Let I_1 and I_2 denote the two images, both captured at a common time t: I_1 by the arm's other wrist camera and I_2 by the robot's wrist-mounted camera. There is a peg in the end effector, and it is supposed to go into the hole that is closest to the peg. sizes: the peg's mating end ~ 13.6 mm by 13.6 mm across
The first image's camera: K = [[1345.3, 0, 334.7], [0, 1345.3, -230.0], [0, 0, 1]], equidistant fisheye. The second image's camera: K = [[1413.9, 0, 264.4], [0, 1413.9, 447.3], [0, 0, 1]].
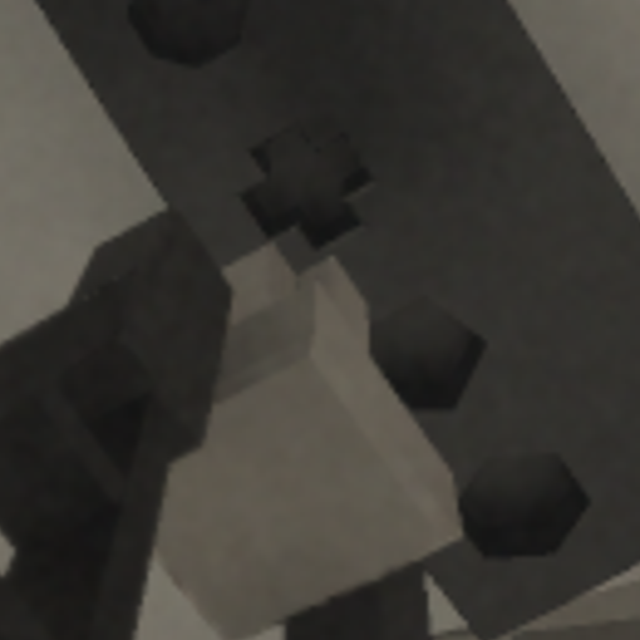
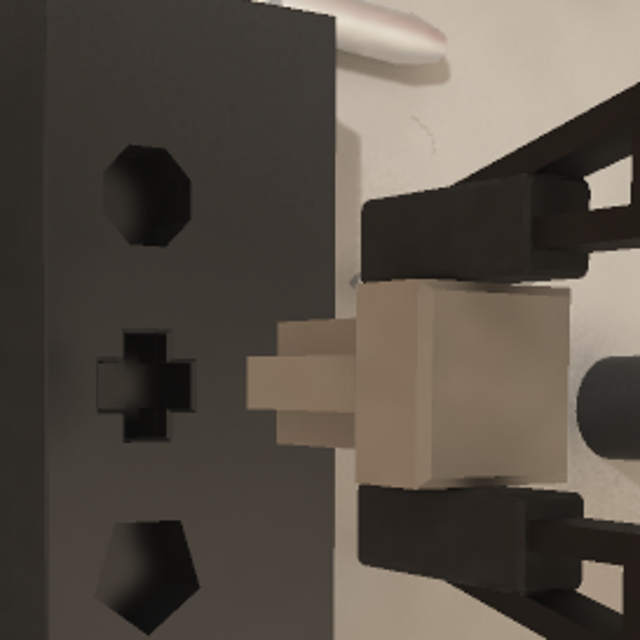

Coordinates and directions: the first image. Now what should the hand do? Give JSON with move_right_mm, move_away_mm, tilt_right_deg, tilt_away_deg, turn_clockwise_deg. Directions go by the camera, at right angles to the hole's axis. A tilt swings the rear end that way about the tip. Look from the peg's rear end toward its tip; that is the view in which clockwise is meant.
{"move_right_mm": 0.7, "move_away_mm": -0.6, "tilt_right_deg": 0, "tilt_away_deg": -1, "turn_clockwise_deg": 0}
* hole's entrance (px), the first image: (305, 191)
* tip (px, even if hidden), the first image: (286, 312)
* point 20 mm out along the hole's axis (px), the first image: (300, 247)
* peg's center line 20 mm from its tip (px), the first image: (277, 410)
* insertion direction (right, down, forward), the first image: [0.01, 0.01, 1.00]
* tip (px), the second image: (293, 383)
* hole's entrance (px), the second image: (148, 385)
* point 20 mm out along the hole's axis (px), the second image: (224, 384)
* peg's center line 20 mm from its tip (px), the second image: (403, 384)
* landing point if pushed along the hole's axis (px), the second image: (141, 385)
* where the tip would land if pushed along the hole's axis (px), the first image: (298, 195)
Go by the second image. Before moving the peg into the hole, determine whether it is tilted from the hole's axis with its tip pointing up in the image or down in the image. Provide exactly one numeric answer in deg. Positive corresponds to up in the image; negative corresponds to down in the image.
1
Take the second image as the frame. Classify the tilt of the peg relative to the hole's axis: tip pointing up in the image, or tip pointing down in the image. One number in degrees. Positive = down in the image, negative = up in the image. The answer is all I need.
-1
